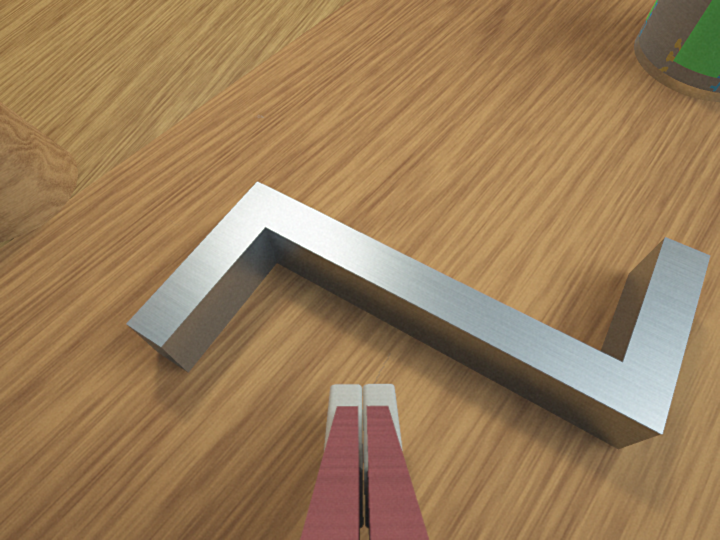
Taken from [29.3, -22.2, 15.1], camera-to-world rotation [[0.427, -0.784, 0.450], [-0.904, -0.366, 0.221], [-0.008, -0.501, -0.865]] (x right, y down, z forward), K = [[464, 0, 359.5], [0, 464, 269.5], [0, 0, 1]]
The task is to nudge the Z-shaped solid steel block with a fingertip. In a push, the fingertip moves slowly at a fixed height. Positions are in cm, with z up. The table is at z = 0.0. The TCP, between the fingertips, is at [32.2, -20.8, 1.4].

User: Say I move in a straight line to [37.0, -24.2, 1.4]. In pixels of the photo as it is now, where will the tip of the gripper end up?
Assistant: [521, 318]

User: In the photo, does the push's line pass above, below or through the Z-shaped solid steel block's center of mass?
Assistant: Below it

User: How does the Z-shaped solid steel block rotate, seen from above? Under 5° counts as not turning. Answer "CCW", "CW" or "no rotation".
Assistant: CCW

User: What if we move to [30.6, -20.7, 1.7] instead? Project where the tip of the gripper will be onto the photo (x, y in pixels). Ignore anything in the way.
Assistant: [332, 462]

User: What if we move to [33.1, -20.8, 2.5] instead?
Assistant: [375, 373]

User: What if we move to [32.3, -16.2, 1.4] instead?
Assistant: [230, 343]

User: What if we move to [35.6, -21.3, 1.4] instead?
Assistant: [421, 320]
